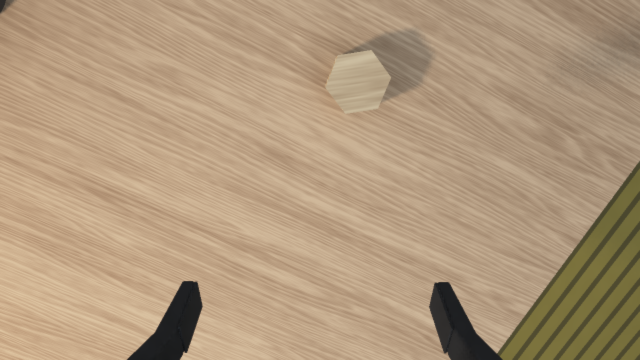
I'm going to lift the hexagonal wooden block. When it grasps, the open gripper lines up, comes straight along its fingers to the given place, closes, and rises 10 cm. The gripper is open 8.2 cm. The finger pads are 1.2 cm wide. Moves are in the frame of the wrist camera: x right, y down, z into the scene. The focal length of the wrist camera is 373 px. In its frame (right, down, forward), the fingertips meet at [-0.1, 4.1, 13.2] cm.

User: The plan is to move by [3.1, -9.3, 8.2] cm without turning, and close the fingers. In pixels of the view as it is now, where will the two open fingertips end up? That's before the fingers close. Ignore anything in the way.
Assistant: [300, 88] and [443, 89]

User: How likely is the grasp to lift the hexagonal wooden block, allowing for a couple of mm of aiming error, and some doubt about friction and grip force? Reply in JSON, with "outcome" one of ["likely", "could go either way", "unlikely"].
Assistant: {"outcome": "unlikely"}

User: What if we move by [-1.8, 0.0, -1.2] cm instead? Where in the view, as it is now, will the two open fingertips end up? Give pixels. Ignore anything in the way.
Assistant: [130, 305] and [386, 306]

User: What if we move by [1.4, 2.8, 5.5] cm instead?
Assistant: [263, 316] and [427, 317]

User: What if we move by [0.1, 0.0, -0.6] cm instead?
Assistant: [196, 299] and [438, 300]

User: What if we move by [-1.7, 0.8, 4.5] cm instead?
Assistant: [195, 281] and [368, 282]

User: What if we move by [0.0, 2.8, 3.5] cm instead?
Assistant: [225, 331] and [408, 332]

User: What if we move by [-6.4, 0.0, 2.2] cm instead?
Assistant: [63, 277] and [262, 278]

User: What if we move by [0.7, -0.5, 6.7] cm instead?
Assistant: [254, 245] and [407, 245]

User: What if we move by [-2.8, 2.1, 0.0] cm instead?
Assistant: [121, 354] and [353, 354]
